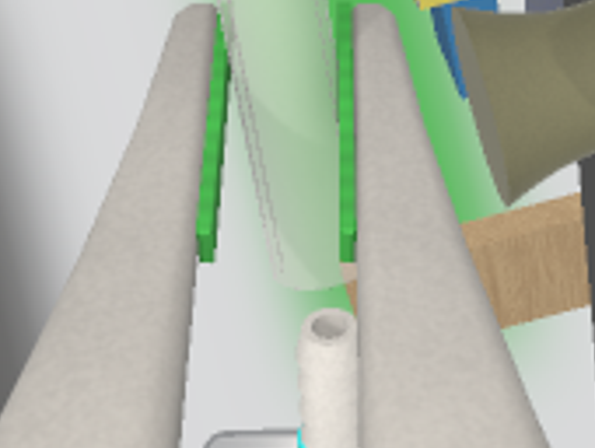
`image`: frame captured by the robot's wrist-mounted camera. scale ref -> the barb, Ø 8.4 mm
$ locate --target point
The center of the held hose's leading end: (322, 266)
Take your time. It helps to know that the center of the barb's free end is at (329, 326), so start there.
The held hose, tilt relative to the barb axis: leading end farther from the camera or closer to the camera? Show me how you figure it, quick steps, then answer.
Leading end at (322, 266)
20 mm back along its center line: (290, 99)
If it were straight, that would be at (314, 112)
The difference has a component of 19.2 px farther from the camera
At about 5.03 px/mm, that's 19.2 / 5.03 = 3.8 mm
Its rear end leans asin(3.8 / 20) = 11° that way, so its leading end points closer to the camera
=> closer

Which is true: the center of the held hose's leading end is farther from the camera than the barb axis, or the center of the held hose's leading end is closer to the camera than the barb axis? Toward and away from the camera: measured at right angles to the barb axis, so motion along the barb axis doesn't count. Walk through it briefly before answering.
Leading end at (322, 266), barb at (329, 326)
Gap along the axis ≈ 11.2 mm
Pushed straight on, it lands at (326, 343)
Its miss has a component of 17.1 px closer to the camera
Scale that way ≈ 5.84 px/mm
Offset = 17.1 / 5.84 = 2.9 mm
=> closer

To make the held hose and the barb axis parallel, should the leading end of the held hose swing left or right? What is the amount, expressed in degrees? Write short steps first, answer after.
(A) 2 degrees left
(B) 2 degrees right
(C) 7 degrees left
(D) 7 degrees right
Leading end at (322, 266)
20 mm back along its center line: (290, 99)
If it were straight, that would be at (314, 112)
The difference has a component of 23.3 px left
At about 9.65 px/mm, that's 23.3 / 9.65 = 2.4 mm
Its rear end leans asin(2.4 / 20) = 7° that way, so its leading end points right
=> C
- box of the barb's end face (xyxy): [301, 308, 357, 345]
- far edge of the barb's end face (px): (328, 308)
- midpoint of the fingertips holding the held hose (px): (285, 16)
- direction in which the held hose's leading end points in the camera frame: [0.16, 0.93, 0.34]
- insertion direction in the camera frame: [0.03, 0.86, 0.51]
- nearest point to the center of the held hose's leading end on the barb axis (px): (325, 250)
